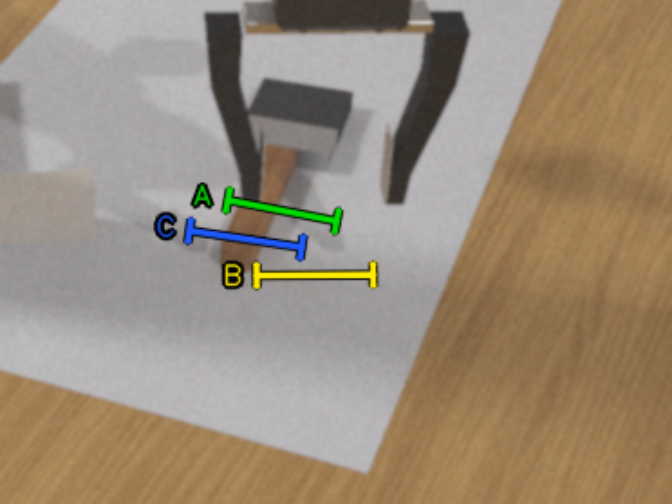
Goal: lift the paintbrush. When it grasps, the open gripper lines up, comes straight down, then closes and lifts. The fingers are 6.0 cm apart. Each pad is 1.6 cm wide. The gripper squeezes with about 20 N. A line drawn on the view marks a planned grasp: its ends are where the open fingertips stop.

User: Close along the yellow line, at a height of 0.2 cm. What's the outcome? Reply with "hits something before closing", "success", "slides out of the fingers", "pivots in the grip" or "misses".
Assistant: hits something before closing
